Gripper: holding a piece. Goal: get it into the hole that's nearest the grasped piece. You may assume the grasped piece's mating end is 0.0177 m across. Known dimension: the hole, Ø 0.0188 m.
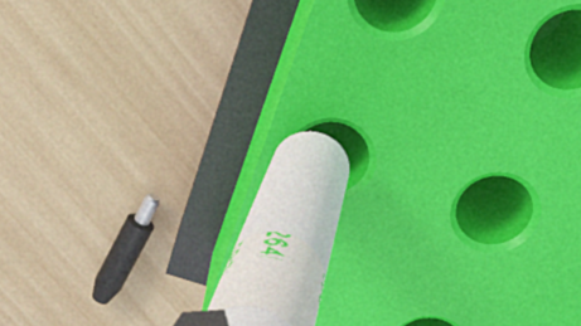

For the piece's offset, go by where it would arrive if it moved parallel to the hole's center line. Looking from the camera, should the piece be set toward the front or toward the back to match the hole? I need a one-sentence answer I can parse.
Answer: It should be set toward the back.
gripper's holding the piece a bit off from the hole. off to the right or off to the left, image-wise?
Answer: to the left
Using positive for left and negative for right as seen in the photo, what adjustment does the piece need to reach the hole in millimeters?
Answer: -4.7 mm
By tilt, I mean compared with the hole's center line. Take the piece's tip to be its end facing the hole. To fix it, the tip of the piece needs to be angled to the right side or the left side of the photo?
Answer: It needs to be angled to the left side.
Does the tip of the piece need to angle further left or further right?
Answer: Further left
